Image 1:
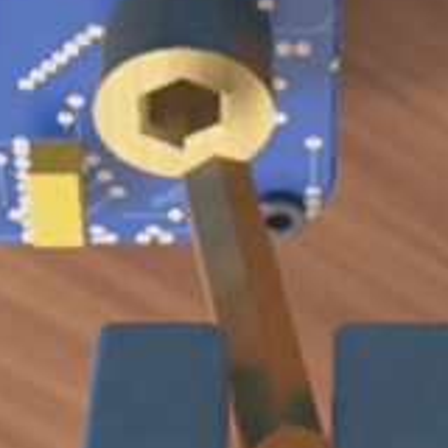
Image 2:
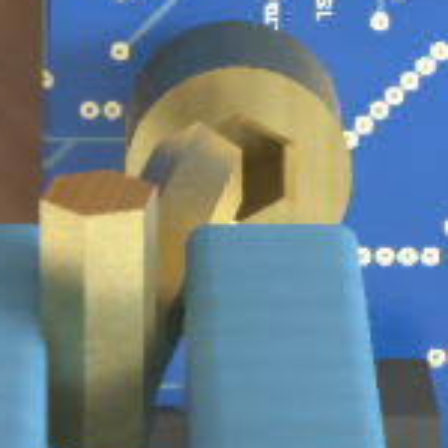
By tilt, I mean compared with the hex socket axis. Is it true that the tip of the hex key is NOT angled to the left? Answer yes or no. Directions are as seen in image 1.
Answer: no

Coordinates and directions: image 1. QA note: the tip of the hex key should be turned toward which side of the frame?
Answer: Right

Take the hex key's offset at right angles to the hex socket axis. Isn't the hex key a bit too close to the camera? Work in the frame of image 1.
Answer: No

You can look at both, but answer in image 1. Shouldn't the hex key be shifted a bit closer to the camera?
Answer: Yes

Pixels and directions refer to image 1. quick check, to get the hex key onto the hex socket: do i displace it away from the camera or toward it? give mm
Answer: toward the camera, 2.5 mm

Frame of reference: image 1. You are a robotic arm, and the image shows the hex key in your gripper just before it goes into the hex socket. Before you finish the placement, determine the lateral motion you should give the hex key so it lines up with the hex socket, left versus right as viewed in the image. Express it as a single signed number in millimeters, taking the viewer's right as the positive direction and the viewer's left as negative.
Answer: -3.0 mm

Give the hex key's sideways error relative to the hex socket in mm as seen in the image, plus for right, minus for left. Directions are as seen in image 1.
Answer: +3.0 mm

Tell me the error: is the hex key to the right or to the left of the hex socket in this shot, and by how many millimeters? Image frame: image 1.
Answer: To the right, 3.0 millimeters
